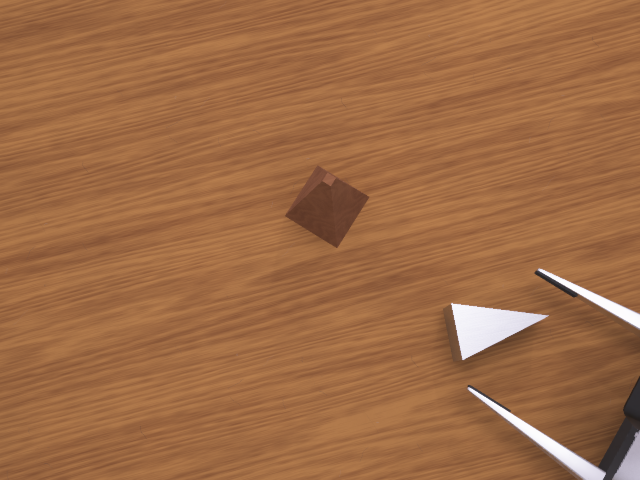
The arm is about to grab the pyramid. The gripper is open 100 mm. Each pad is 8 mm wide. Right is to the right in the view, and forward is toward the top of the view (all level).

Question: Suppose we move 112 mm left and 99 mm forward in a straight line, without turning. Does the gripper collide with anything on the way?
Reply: Yes
